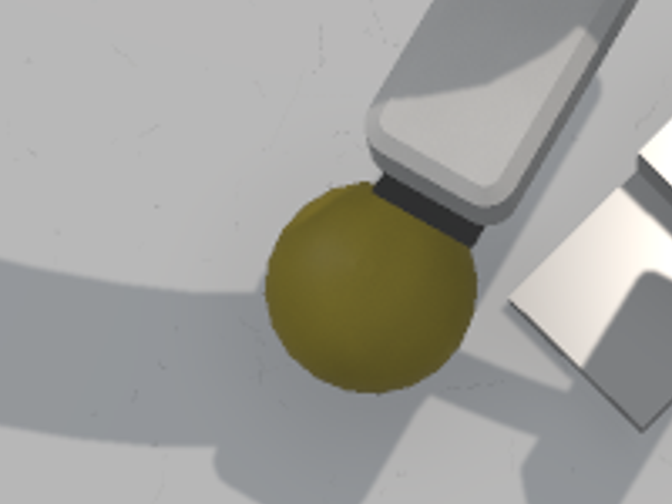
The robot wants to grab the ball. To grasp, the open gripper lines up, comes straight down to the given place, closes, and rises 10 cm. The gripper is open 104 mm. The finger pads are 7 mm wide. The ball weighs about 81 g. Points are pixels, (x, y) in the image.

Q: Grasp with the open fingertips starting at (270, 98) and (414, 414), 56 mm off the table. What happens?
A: It slips out of the fingers as they lift.
